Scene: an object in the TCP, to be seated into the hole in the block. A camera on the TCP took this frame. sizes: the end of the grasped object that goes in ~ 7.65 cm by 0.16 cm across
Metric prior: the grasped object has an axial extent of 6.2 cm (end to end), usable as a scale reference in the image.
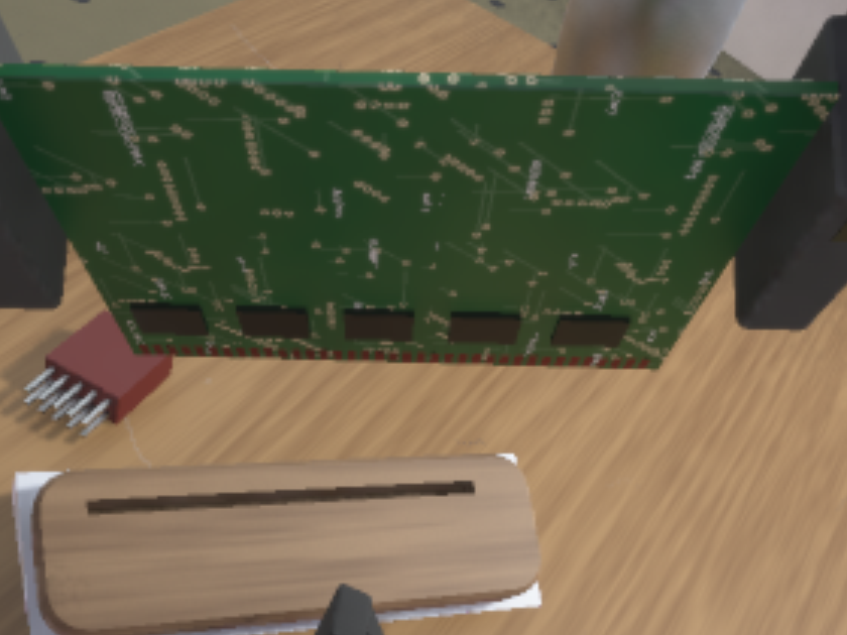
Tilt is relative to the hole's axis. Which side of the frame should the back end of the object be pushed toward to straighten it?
Right
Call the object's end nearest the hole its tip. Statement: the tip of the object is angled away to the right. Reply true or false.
true
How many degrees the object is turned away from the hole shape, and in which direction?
10.9° clockwise
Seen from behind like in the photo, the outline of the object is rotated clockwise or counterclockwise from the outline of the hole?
clockwise
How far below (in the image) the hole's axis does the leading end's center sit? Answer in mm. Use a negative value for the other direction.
-6.5
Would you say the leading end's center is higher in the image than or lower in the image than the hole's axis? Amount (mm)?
higher, 6.5 mm
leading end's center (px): x=394, y=357
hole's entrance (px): x=294, y=496
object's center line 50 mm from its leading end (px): x=401, y=159
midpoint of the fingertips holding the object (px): x=398, y=245
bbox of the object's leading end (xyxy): [146, 345, 645, 370]
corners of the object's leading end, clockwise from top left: x=147, y=345, x=645, y=359, x=645, y=370, x=146, y=355
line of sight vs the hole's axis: 23.3°
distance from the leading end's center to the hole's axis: 6.5 mm
